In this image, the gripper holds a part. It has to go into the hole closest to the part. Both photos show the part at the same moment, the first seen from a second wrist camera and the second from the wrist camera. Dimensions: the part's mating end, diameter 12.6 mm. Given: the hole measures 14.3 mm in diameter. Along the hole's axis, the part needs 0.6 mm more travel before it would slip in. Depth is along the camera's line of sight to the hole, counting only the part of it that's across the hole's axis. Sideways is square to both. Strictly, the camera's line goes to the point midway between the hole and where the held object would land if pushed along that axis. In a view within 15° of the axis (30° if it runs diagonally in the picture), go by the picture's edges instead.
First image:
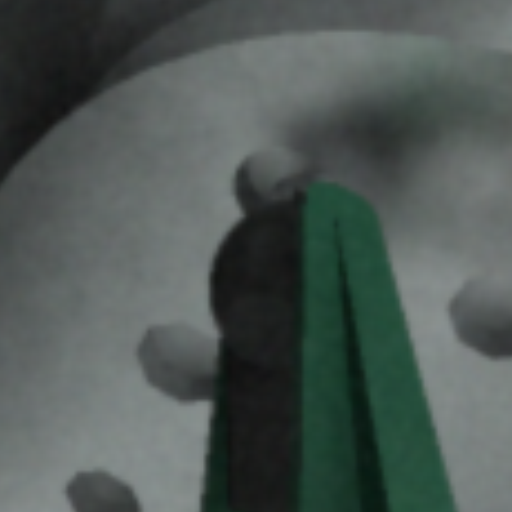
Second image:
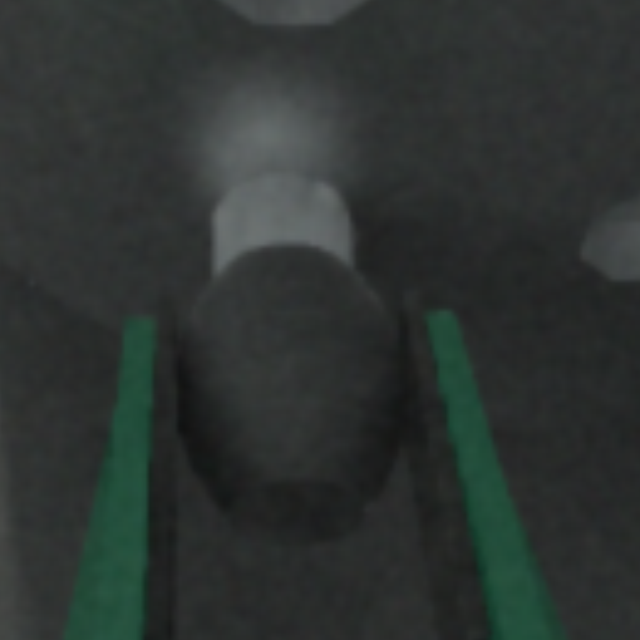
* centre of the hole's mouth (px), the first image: (281, 192)
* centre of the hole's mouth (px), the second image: (282, 242)
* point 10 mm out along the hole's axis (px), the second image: (286, 330)
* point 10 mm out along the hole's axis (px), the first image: (262, 224)
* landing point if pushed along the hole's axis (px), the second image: (280, 211)
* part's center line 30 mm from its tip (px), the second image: (296, 500)
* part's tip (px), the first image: (310, 209)
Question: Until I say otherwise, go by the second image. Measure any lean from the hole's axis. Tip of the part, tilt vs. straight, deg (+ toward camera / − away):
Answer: -4°
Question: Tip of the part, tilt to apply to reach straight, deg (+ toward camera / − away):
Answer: 4°
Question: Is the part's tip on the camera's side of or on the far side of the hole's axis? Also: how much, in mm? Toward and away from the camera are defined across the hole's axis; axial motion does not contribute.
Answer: camera's side, 5 mm
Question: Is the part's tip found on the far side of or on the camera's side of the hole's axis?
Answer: camera's side
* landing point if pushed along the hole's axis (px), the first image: (311, 207)
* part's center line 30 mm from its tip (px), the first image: (268, 326)
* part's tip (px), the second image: (280, 216)
